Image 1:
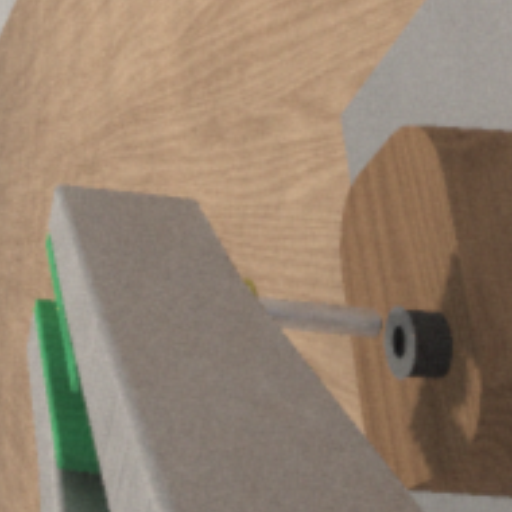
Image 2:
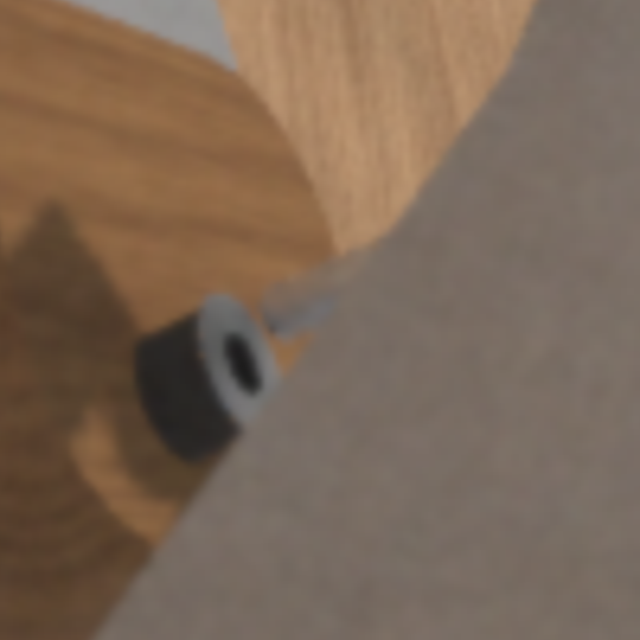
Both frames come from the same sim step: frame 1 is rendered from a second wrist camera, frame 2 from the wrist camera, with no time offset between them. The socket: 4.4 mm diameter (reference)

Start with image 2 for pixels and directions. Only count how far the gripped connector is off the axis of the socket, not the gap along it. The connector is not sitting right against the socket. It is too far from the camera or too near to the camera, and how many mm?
Too far from the camera, by 4.1 mm.

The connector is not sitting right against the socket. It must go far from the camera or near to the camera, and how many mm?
Near to the camera, by 4.1 mm.

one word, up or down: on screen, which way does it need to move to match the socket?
down
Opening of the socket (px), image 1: (399, 342)
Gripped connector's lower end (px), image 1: (378, 323)
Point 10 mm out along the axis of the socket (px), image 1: (324, 337)
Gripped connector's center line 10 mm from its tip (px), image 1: (305, 316)
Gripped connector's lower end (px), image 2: (270, 317)
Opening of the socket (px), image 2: (242, 364)
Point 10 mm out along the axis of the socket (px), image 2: (378, 298)
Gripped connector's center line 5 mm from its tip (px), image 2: (339, 288)
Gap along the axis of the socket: 1.2 mm
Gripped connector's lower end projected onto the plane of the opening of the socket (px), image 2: (254, 325)
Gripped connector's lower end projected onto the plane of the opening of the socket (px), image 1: (387, 324)
